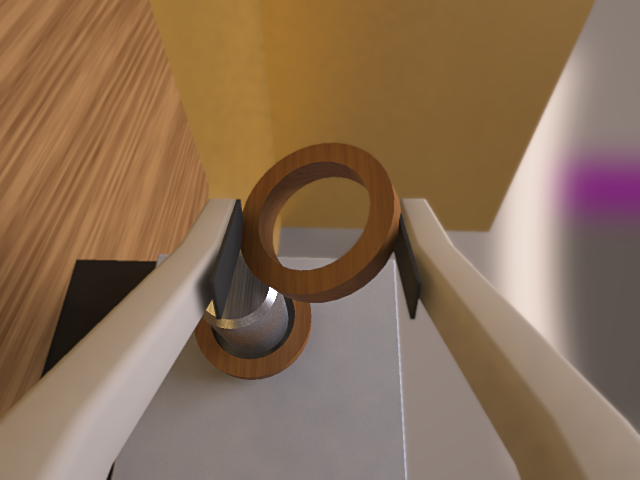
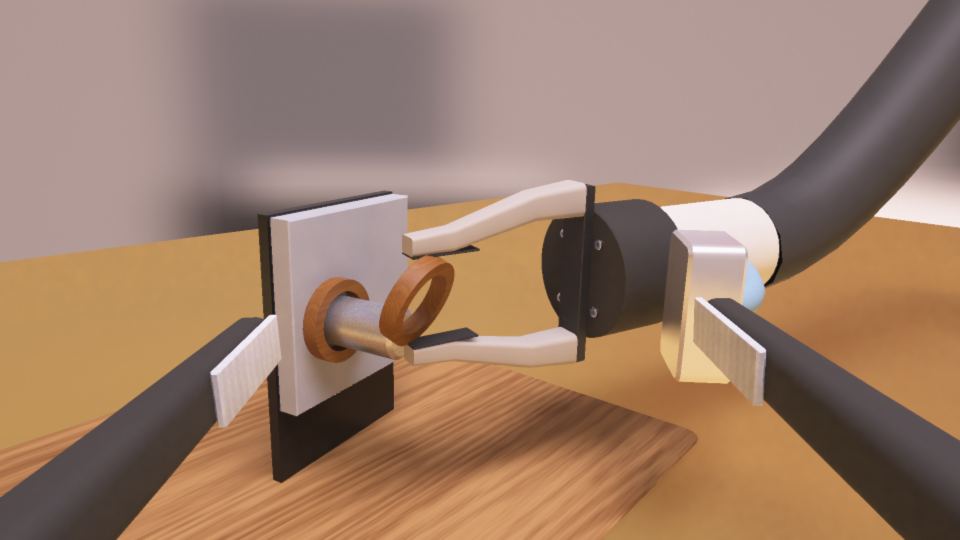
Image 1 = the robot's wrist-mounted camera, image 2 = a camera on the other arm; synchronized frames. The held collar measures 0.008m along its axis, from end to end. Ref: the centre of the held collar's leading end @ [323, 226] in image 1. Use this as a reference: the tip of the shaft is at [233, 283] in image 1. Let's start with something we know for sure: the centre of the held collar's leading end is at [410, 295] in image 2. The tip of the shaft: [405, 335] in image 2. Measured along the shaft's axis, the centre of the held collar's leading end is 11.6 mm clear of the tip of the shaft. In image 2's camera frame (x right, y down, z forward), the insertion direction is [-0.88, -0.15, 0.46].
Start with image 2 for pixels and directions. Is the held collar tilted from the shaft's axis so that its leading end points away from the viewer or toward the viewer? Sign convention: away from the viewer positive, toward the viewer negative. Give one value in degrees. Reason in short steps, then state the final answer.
If it were straight, the held collar would be seen about 57° from end-on
It's seen about 67° from end-on
Its back end leans 67 - 57 = 10° away from the viewer, so its leading end points toward the viewer
Answer: -10
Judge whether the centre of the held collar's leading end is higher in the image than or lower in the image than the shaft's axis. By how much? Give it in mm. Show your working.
Leading end at [410, 295], shaft at [405, 335]
Gap along the axis ≈ 11.6 mm
Pushed straight on, it lands at [388, 291]
Its miss has a component of 39.6 px toward the top of the picture
Scale that way ≈ 2.23 px/mm
Offset = 39.6 / 2.23 = 17.8 mm
Answer: 17.8 mm higher
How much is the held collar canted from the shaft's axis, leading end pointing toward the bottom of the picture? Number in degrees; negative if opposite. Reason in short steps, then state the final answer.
Leading end at [410, 295]
10 mm back along its center line: [428, 307]
If it were straight, that would be at [430, 299]
The difference has a component of 8.1 px toward the bottom of the picture
At about 2.36 px/mm, that's 8.1 / 2.36 = 3.4 mm
Its back end leans asin(3.4 / 10) = 20° that way, so its leading end points toward the top of the picture
Answer: -20
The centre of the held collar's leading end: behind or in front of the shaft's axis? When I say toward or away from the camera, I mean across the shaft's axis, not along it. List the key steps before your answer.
Image 2: leading end at [410, 295], shaft at [405, 335]
Image 1: leading end at [323, 226], shaft at [233, 283]
Let g be the gap along the axis, d the offset away from image 2's camera, and s the offset downward in image 2
s ≈ -17.7 mm
In image 2 it looks -1.6 mm out along the axis: 0.84 g + 0.54 d + 0.02 s = -1.6
In image 1 it looks 27.0 mm across the axis (right is positive): -0.84 d - 0.54 s = 27.0
Solving: g = 11.9 mm, d = -20.8 mm
Answer: In front
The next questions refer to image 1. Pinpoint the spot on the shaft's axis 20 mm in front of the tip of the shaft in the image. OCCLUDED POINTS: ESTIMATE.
[217, 255]
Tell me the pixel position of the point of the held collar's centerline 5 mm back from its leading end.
[315, 218]
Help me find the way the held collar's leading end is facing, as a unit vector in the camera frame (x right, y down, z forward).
[0.37, 0.40, 0.83]
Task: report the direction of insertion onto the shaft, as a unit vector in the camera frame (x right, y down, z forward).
[0.00, 0.43, 0.90]
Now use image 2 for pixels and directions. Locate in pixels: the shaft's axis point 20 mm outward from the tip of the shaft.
[441, 343]
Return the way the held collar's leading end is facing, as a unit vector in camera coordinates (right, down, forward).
[-0.81, -0.50, 0.32]
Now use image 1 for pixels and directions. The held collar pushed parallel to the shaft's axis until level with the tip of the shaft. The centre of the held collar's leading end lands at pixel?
[323, 244]
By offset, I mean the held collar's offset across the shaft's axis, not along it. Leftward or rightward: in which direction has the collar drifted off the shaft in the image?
Rightward
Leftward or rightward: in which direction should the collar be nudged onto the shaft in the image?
Leftward
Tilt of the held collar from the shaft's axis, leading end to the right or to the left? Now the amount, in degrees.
21° right
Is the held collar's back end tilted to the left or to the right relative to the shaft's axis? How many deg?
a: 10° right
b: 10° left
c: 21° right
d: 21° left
d
